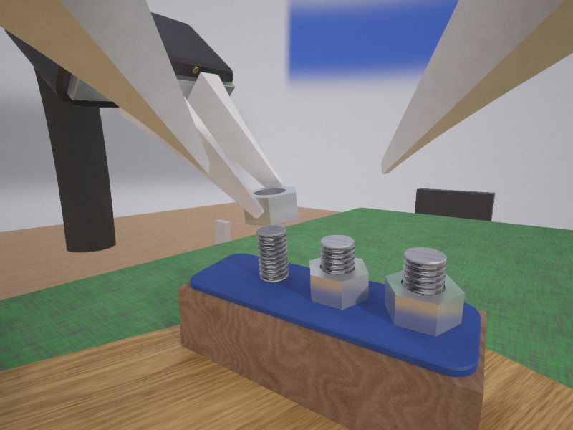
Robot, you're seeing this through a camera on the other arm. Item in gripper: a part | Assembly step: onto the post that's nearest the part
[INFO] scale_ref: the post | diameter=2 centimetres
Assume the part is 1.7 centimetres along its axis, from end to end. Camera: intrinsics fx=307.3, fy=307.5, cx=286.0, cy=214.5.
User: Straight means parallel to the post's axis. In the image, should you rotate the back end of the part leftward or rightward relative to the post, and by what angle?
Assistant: Rightward, 2°

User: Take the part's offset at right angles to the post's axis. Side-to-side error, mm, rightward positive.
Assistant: 1.6 mm
